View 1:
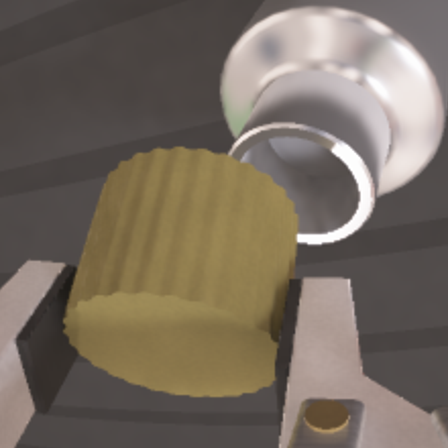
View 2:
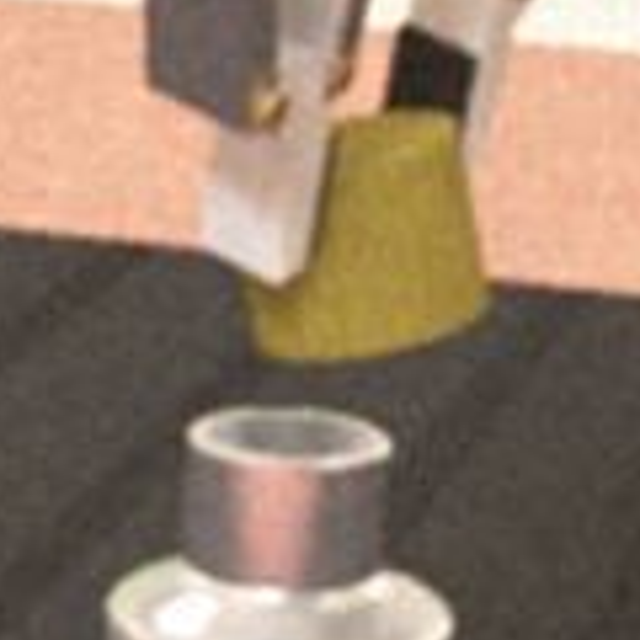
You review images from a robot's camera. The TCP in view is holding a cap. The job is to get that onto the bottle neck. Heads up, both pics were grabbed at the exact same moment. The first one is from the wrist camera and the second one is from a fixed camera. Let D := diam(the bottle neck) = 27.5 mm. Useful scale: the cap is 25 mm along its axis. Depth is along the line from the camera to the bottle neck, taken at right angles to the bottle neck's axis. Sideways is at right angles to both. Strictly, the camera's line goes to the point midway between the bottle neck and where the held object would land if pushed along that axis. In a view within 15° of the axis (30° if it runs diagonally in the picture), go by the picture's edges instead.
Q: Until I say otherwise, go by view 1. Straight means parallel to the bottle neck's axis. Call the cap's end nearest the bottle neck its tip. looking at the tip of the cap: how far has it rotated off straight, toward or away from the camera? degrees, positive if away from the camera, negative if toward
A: -5°
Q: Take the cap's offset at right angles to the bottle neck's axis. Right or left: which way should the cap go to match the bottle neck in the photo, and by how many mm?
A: Right, 13.2 mm
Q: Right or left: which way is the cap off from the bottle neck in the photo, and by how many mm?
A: Left, 13.2 mm
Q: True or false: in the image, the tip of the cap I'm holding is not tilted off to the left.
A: False
